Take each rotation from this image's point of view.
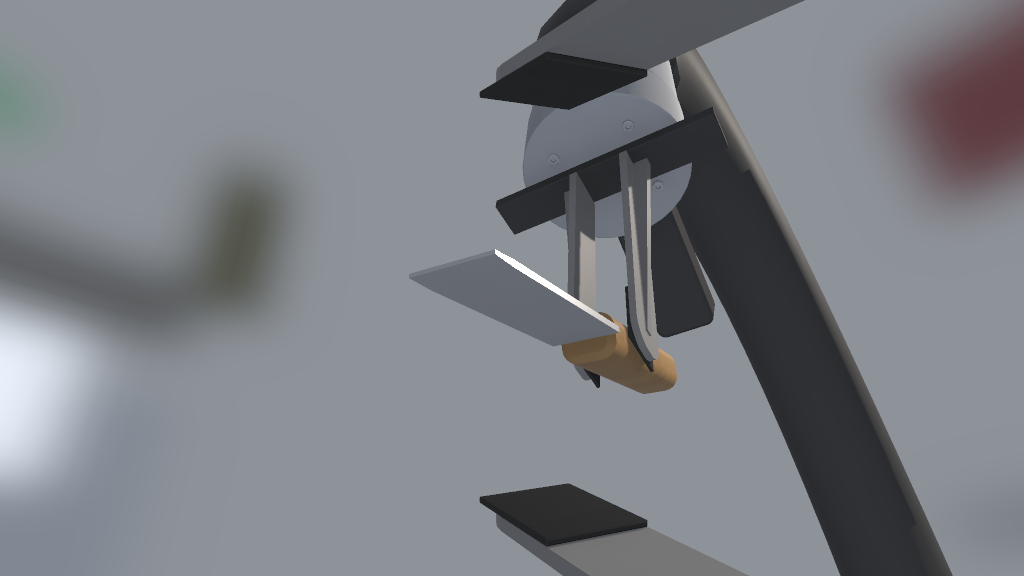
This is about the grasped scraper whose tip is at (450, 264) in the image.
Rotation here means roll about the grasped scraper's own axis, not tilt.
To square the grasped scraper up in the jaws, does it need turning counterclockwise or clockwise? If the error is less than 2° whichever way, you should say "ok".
counterclockwise
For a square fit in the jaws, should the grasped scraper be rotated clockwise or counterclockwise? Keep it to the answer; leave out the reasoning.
counterclockwise
